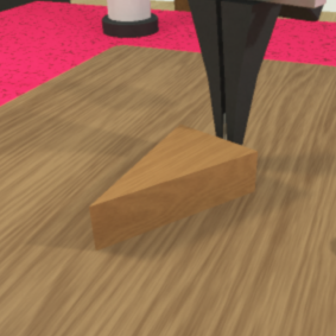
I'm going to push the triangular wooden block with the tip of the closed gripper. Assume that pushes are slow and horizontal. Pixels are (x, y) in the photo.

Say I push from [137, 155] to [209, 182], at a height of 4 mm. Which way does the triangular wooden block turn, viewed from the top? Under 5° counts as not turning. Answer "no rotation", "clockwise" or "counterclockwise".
clockwise
